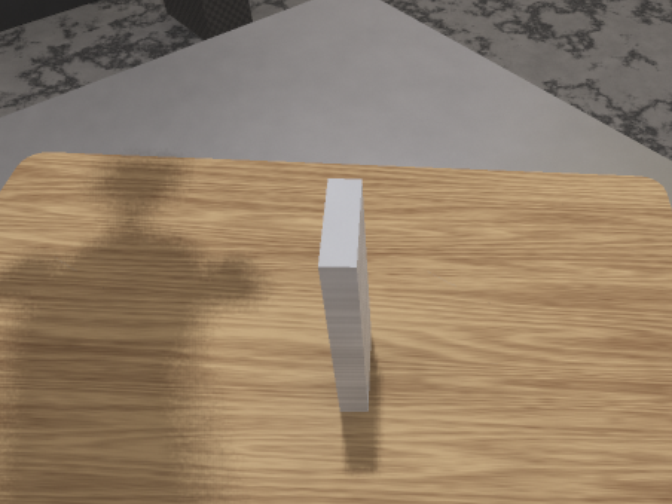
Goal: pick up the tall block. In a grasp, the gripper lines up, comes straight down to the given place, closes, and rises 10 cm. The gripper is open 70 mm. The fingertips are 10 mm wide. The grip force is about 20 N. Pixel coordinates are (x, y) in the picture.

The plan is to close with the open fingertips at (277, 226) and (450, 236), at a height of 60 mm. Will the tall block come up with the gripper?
Yes.
